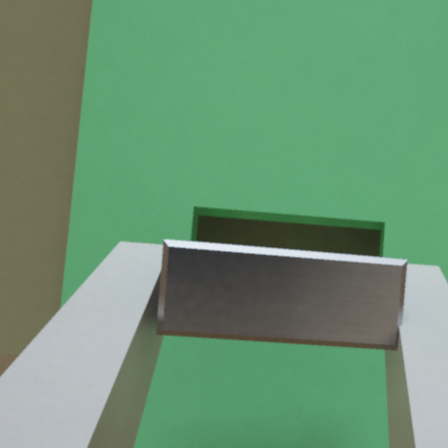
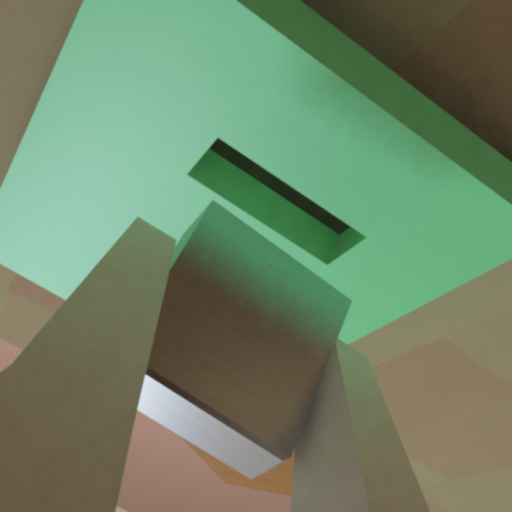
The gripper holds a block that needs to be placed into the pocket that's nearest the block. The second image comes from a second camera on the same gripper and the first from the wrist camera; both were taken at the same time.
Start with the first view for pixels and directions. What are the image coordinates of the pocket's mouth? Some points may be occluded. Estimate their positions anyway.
(287, 257)
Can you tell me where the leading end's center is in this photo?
(273, 284)
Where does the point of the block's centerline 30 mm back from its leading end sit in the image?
(284, 296)
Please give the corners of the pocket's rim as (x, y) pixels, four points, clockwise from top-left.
(193, 206), (385, 222), (379, 307), (185, 293)
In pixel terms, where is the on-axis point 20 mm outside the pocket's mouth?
(286, 235)
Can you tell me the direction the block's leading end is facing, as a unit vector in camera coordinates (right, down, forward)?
[-0.18, -0.05, 0.98]
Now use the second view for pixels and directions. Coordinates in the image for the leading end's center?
(269, 264)
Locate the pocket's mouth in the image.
(276, 205)
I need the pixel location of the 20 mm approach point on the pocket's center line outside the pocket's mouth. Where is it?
(232, 301)
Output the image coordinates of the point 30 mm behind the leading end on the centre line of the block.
(191, 420)
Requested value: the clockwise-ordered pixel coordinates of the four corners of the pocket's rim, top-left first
(217, 137), (366, 237), (327, 265), (186, 174)
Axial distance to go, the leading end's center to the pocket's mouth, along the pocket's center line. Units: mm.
14.3 mm
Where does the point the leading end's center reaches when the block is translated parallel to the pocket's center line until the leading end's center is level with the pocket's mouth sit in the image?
(300, 195)
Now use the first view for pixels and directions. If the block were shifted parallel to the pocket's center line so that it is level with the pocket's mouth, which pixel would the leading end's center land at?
(275, 295)
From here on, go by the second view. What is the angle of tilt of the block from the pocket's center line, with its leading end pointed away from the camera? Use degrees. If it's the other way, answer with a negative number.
+10
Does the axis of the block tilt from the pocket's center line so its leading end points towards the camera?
No
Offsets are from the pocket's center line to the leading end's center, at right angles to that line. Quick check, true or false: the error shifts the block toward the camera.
True
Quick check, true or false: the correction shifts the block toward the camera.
False
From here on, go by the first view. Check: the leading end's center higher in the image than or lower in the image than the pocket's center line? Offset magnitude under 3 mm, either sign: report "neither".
Lower
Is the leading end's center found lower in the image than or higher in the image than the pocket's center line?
Lower
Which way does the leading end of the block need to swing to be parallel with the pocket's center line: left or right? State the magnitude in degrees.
Right, 4°
